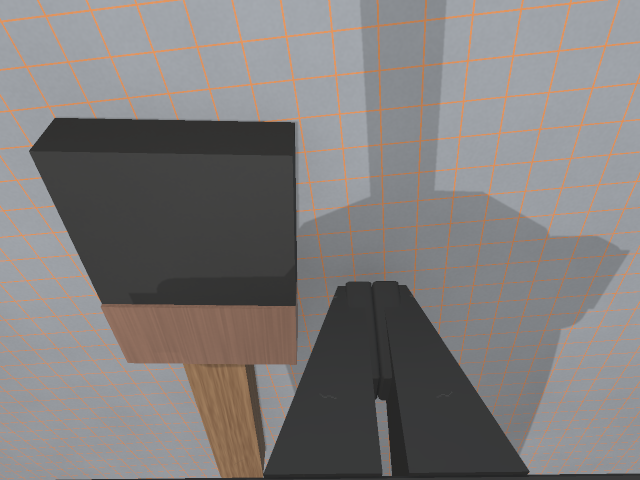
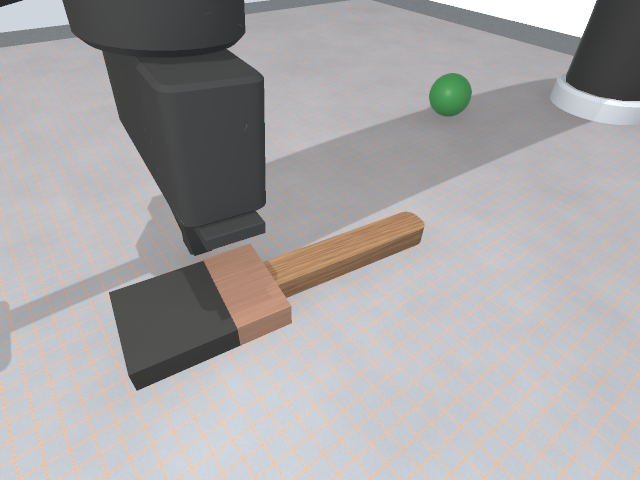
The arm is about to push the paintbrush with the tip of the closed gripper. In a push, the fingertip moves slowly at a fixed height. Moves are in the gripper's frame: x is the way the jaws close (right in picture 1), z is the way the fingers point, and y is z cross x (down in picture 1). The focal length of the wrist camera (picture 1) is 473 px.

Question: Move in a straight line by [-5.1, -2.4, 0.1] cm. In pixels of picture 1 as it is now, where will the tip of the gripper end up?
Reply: [156, 232]

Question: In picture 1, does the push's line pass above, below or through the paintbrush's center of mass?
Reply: Above it

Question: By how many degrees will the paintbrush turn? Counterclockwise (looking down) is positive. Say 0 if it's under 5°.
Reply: 25
